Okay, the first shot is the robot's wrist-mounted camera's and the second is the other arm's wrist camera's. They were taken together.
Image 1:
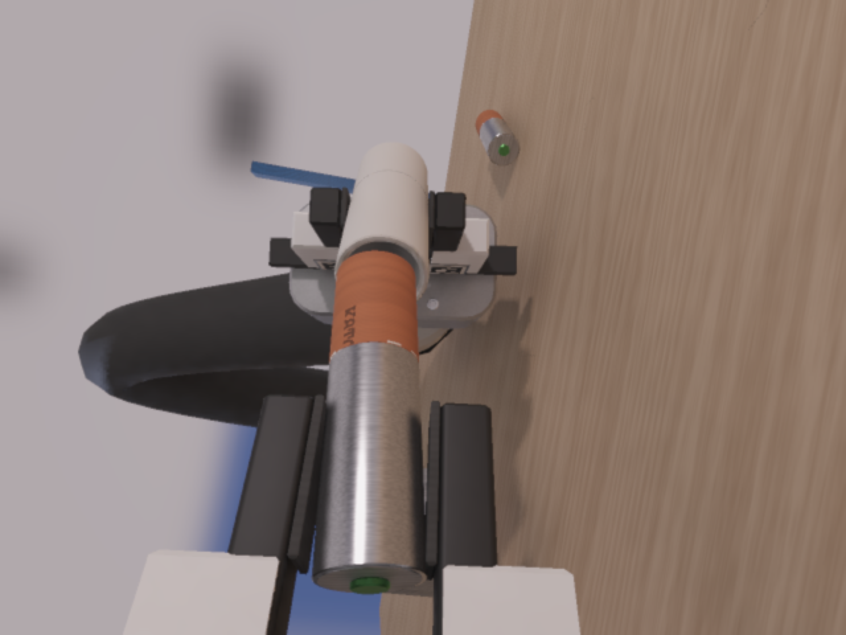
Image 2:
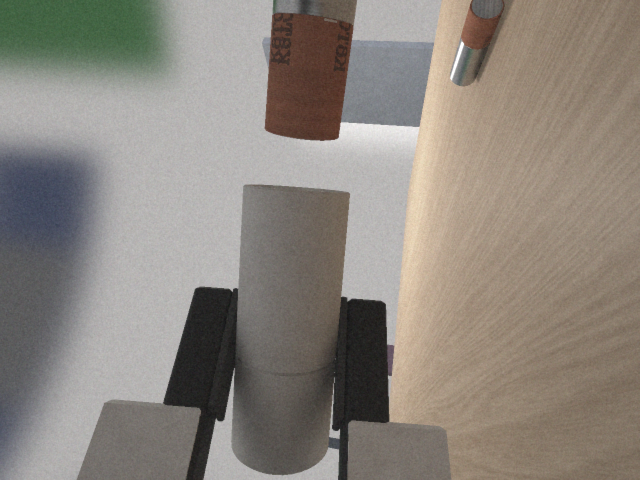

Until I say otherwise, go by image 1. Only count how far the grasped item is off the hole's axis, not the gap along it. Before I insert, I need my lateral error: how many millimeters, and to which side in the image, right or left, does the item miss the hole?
1 mm, left
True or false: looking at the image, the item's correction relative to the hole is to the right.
True
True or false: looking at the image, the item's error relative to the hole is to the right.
False
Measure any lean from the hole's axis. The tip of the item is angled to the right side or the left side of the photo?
It is angled to the left side.
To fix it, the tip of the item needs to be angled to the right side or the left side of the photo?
It needs to be angled to the right side.
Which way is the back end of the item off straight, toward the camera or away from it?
Away from the camera, by 13°.
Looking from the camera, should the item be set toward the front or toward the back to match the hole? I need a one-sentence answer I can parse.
It should be set toward the back.
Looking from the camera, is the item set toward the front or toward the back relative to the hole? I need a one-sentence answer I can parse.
It is set toward the front.
